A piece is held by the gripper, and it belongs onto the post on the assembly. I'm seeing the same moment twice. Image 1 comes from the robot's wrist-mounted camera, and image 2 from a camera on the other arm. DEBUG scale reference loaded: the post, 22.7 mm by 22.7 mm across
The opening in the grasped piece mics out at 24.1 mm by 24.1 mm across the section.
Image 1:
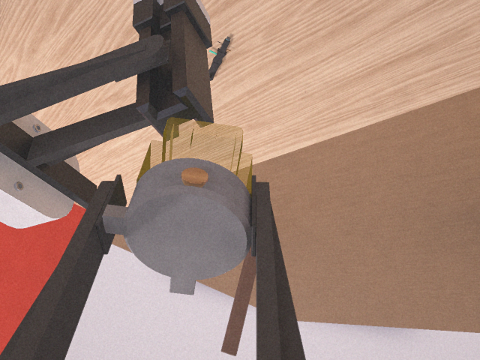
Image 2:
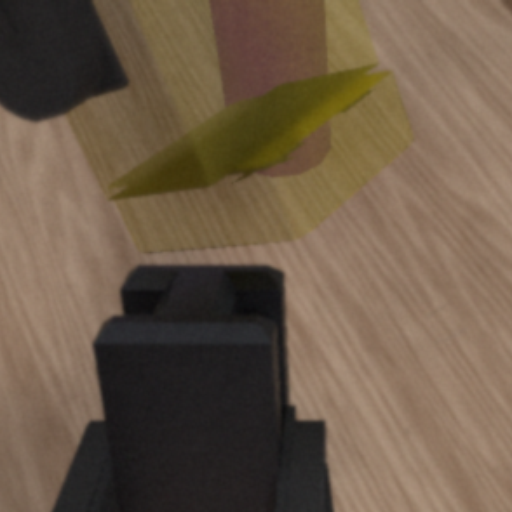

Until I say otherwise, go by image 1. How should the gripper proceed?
Swing the piece's tail end 9° right and 17° farther from the camera, pivoting on its leading end. Twist it 33° counterclockwise, as seen from its tail end. Move the piece 10 mm left and 8 mm closer to the camera. Then push it straight on.
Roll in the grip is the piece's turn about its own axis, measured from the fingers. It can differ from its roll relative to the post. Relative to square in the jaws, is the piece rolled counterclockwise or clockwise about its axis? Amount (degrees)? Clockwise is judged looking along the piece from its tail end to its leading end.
Clockwise, 9°
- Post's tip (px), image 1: [176, 119]
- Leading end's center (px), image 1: [202, 153]
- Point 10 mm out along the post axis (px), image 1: [176, 138]
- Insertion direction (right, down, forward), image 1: [-0.11, -0.81, 0.58]
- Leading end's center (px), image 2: [277, 196]
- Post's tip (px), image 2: [193, 292]
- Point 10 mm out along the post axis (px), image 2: [187, 221]
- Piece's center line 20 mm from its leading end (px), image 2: [217, 47]
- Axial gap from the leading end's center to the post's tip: 12 mm
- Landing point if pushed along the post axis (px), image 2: [281, 277]
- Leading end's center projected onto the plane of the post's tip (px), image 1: [200, 131]
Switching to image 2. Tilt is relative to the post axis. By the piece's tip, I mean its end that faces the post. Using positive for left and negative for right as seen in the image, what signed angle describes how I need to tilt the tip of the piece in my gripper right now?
19°
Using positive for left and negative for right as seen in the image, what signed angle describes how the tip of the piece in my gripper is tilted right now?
-19°
